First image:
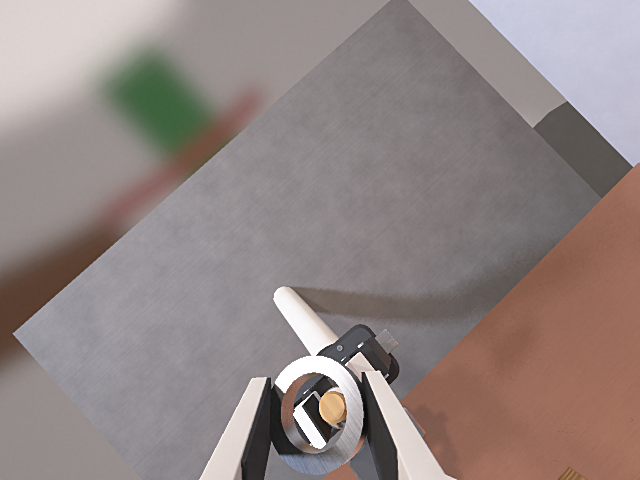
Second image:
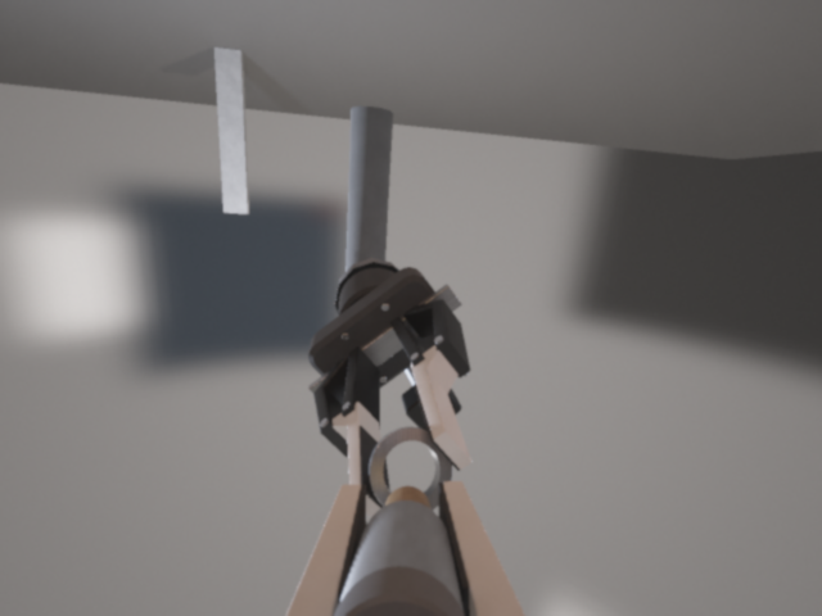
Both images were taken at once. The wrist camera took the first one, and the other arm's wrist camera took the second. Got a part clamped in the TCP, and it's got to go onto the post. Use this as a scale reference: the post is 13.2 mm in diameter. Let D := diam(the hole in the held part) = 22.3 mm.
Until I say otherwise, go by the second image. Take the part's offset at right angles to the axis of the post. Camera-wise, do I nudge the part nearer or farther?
farther
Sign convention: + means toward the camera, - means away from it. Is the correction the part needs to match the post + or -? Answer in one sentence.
The correction is -.
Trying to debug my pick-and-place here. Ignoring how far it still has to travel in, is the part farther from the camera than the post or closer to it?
Closer
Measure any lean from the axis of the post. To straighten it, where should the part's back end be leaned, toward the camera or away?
It should be leaned toward the camera.
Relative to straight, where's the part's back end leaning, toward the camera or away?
It's leaning away from the camera.
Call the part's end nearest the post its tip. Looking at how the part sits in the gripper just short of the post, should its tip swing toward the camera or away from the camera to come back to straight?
Its tip should swing 6° away from the camera.
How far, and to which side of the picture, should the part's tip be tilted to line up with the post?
8° to the left
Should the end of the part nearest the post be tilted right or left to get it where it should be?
left
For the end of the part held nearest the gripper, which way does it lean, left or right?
left
